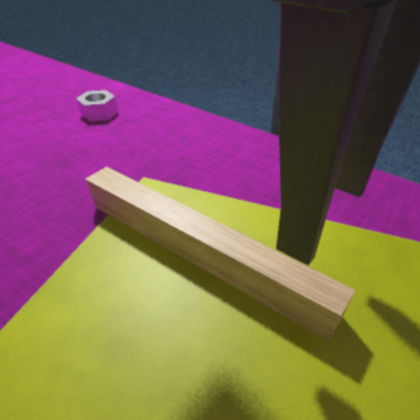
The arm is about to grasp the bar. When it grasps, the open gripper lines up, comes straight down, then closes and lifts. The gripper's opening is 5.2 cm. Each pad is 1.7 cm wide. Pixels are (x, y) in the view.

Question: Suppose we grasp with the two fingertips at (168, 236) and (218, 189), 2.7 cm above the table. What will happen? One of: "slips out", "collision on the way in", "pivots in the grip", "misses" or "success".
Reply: misses
